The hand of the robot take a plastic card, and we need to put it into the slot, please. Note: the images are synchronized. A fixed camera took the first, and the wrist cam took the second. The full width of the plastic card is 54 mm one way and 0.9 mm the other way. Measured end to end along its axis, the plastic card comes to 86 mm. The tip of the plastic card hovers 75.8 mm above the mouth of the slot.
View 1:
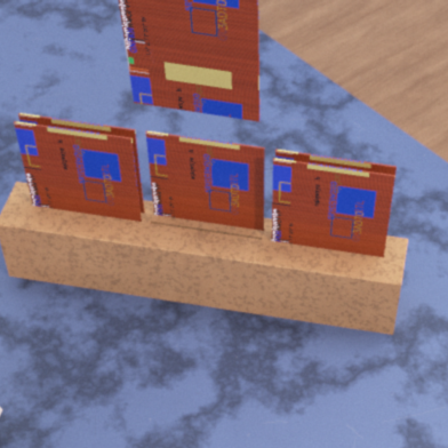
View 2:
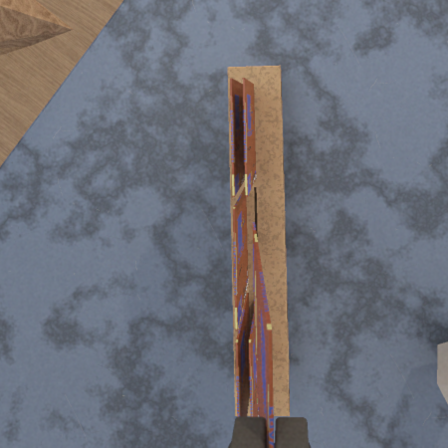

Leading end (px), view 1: (196, 111)
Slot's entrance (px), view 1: (206, 230)
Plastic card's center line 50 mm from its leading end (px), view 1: (188, 18)
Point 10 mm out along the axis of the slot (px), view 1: (205, 215)
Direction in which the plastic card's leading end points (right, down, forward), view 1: [-0.03, 0.52, 0.85]
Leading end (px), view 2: (254, 292)
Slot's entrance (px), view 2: (256, 235)
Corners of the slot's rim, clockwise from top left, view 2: (254, 188), (256, 188), (258, 283), (256, 283)
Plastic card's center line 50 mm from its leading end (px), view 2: (261, 365)
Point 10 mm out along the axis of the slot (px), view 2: (255, 241)
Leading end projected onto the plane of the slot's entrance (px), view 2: (265, 235)
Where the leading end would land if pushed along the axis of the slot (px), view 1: (203, 237)
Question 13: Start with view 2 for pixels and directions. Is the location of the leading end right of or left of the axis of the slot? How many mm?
Right, 4.8 mm
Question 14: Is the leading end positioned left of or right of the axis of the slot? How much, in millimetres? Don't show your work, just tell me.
Right, 4.8 mm
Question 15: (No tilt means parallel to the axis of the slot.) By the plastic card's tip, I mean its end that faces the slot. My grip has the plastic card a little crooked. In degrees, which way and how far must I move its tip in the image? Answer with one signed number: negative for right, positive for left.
-6°
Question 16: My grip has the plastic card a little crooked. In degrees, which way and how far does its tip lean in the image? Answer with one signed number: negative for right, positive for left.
6°
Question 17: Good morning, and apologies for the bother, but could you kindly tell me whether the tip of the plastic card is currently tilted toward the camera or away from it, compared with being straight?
Away
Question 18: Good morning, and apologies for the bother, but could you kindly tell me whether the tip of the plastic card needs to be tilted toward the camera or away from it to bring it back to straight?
Toward
